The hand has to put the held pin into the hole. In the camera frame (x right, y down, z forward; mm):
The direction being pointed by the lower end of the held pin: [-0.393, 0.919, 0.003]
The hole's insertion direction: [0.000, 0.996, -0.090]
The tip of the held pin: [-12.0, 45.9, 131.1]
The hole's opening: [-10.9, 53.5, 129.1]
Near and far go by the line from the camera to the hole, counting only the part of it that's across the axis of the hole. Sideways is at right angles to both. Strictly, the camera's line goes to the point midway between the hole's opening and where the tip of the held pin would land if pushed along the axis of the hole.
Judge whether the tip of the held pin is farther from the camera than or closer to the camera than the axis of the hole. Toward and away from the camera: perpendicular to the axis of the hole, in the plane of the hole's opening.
farther
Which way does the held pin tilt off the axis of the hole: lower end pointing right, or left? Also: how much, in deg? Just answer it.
23° left
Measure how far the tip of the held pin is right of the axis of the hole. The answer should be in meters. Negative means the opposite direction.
-0.0010
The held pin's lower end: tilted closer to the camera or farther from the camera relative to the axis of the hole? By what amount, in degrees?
7° farther
